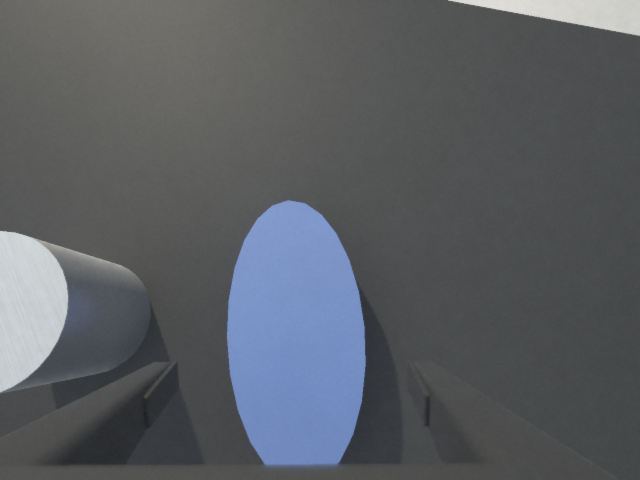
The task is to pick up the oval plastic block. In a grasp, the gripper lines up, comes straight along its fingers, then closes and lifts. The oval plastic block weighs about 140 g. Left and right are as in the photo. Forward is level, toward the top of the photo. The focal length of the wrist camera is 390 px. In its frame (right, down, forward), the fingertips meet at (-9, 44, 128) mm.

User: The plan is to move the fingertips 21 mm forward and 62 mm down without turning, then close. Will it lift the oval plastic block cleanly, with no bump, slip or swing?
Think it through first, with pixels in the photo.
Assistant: Open fingertips: (226, 315) and (378, 314)
Their height above the table: 14 mm
Way in: clear.
The fingers overlap it by 12 mm from their tips.
Width at the pads: 63 mm
Once gripped, the pads press on it head-on.
Weight: about 140 g
Center of mass: (297, 331)
The pads can hold that.
Answer: Yes.
